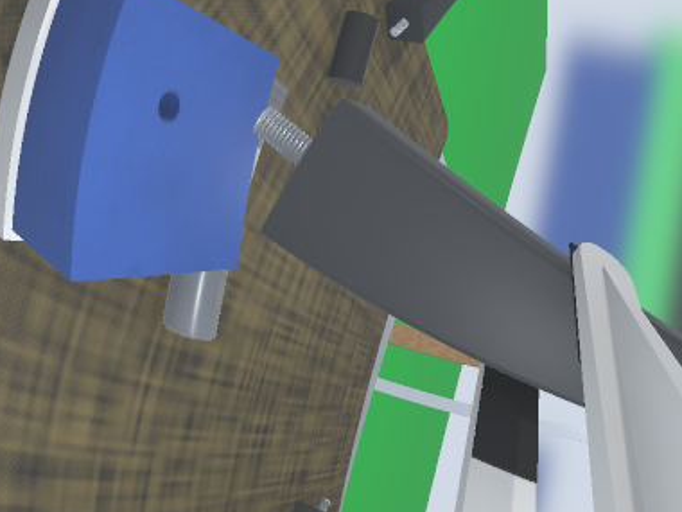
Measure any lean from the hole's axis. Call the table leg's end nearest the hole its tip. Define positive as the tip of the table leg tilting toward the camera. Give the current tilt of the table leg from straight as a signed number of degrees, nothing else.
19
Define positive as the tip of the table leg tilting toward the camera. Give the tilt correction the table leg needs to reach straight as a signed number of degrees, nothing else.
-19
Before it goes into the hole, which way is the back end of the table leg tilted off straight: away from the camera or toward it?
The back end is tilted 19° away from the camera.
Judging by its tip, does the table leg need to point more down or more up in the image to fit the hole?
down
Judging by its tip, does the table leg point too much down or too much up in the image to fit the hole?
up
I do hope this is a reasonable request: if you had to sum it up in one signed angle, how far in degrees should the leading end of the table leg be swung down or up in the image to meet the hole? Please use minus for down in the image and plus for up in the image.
-24°
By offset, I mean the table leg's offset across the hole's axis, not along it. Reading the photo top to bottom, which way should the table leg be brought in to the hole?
Toward the bottom
